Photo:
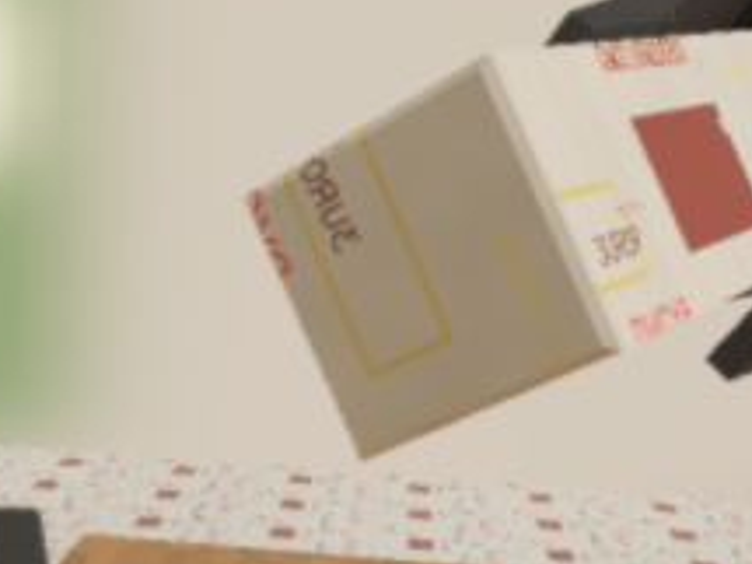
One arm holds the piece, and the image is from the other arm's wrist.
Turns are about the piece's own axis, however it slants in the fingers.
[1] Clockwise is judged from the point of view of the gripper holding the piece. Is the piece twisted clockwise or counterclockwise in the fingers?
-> Counterclockwise
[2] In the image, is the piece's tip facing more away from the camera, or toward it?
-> Toward
